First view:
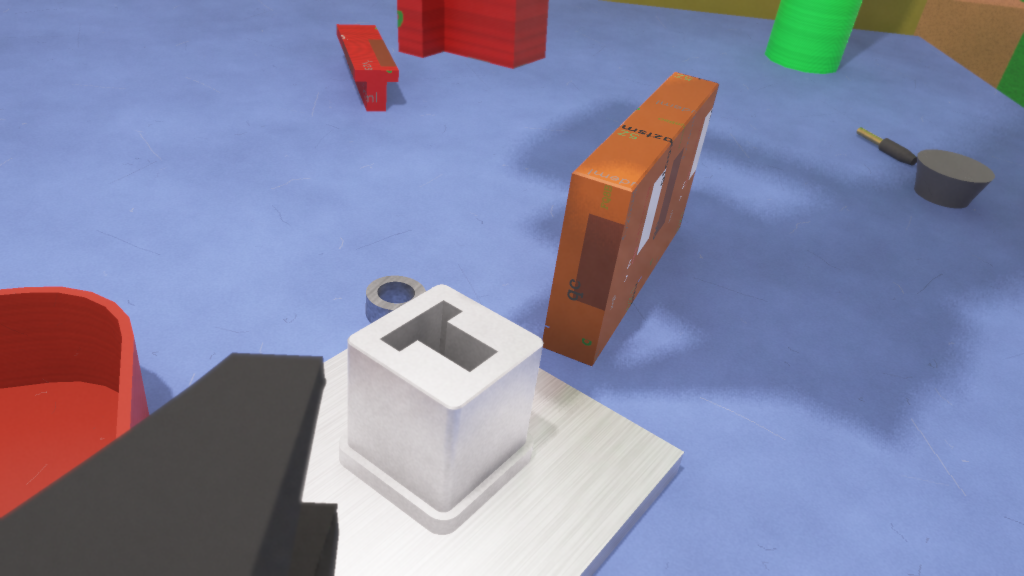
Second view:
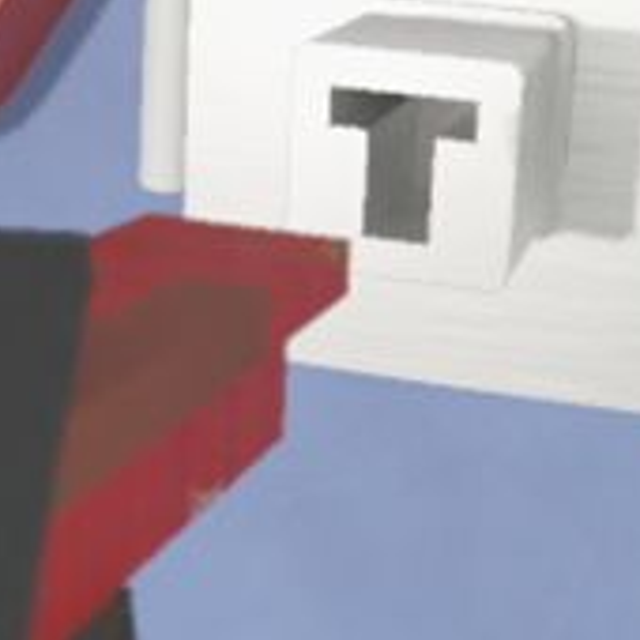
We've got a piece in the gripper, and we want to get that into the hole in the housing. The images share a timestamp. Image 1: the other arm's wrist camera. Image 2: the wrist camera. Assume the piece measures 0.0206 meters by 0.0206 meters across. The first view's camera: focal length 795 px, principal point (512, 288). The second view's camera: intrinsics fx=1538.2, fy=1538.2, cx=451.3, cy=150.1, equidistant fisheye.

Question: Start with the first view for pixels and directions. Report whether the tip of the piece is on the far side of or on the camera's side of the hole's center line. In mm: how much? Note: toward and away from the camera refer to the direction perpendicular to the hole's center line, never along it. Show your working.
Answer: The first view: leading end at (482, 51), hole at (447, 339)
The second view: leading end at (243, 329), hole at (399, 167)
Let g be the gap along the axis, d the offset away from the first view's camera, and s the offset to the right in the first view
s ≈ 1.4 mm
In the first view it looks 50.8 mm out along the axis: 0.78 g + 0.62 d = 50.8
In the second view it looks 21.5 mm out along the axis: 0.34 g - 0.93 d + 0.16 s = 21.5
Solving: g = 64.6 mm, d = 0.7 mm
Answer: Far side, 0.7 mm
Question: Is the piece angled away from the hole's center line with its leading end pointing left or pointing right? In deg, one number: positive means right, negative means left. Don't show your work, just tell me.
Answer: +4
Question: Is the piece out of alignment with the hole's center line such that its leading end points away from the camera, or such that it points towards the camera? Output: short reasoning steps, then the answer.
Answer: If it were straight, the piece would be seen about 72° from end-on
It's seen about 75° from end-on
Its rear end leans 75 - 72 = 3° away from the camera, so its leading end points towards the camera
Answer: Towards
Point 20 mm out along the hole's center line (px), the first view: (454, 264)
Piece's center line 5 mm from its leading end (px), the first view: (482, 22)
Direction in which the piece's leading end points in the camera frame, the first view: [-0.04, 0.85, 0.52]
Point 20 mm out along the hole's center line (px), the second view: (358, 204)
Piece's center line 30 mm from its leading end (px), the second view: (113, 416)
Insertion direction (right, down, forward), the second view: [0.22, -0.21, 0.95]
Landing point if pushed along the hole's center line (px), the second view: (408, 174)
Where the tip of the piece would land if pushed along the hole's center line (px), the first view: (454, 338)
